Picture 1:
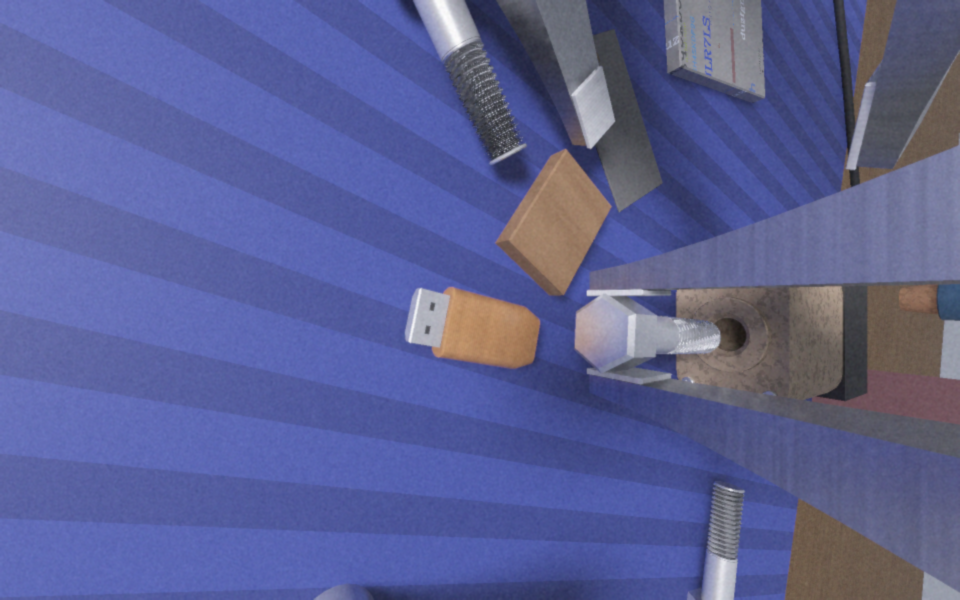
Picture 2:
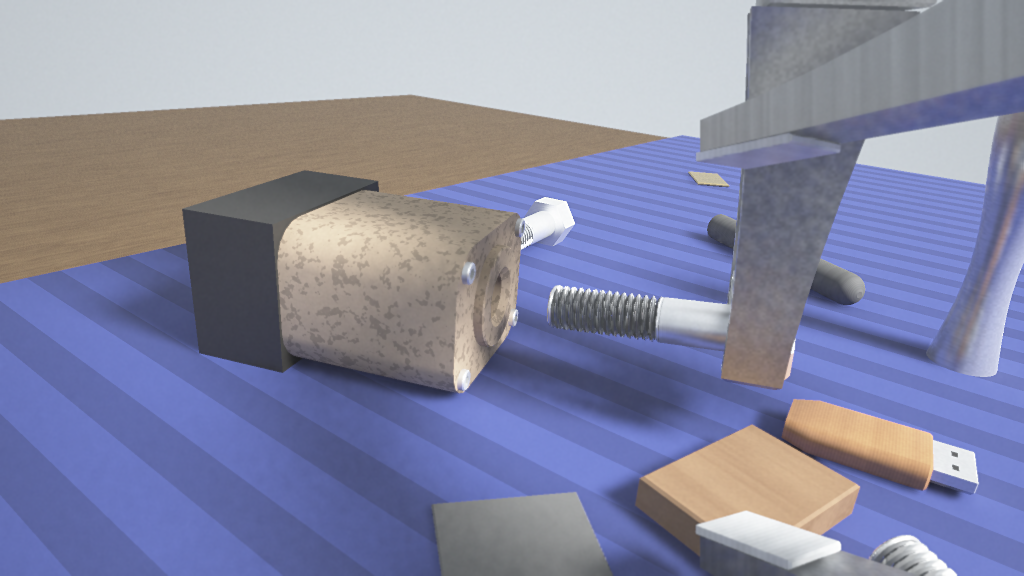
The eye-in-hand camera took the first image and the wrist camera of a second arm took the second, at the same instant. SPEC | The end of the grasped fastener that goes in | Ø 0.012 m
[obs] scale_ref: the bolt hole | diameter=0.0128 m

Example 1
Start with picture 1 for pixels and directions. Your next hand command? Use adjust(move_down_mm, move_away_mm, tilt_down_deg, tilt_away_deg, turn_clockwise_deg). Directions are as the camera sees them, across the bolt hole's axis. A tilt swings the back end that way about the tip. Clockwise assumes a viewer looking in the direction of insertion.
adjust(0.1, 0.1, 3, 6, 0)
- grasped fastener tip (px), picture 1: (703, 336)
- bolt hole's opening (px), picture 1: (725, 334)
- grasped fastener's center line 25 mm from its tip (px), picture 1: (667, 335)
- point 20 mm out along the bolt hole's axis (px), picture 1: (695, 337)
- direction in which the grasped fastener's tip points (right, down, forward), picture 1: [0.80, 0.07, 0.60]
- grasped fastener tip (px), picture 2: (553, 306)
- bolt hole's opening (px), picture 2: (500, 296)
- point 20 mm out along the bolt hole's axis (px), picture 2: (571, 309)
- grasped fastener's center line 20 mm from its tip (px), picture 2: (626, 315)
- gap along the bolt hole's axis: 15.0 mm
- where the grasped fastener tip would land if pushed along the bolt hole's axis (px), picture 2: (500, 296)
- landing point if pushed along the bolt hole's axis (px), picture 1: (725, 334)
